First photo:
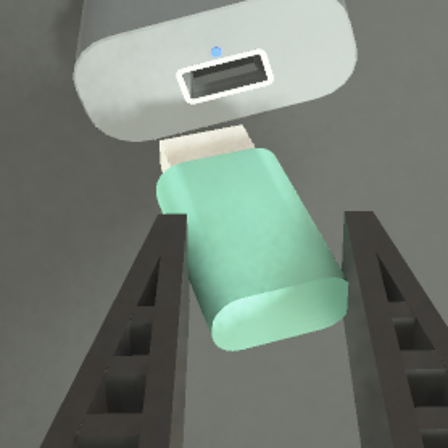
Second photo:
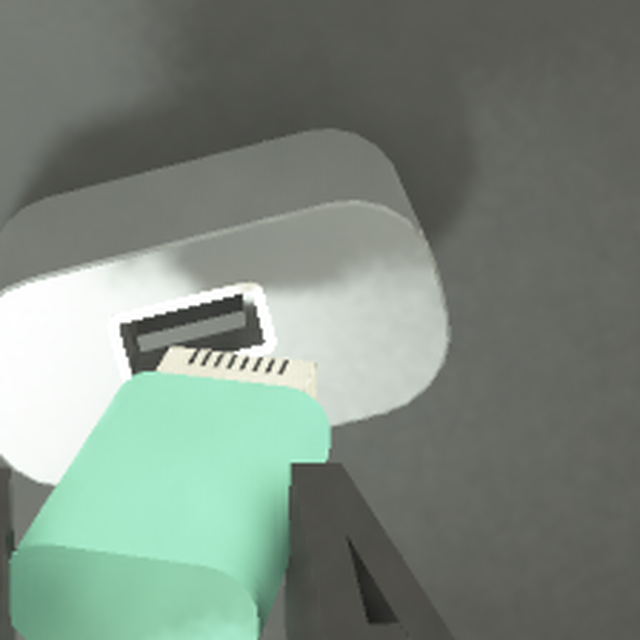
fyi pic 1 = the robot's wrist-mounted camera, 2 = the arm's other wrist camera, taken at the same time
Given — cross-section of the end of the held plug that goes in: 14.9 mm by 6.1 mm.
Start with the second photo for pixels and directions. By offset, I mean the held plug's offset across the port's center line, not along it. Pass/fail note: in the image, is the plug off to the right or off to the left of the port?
Off to the right

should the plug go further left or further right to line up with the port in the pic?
further left

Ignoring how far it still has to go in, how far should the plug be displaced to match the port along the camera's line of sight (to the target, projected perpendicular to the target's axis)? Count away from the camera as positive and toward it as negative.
+1.5 mm

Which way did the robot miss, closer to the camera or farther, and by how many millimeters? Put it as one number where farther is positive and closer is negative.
-1.5 mm

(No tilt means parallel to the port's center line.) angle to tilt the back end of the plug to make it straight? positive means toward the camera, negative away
+2°

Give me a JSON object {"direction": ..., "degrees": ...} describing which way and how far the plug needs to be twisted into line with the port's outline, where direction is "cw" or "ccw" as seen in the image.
{"direction": "ccw", "degrees": 15}

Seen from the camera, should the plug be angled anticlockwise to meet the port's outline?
Yes

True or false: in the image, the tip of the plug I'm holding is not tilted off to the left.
True
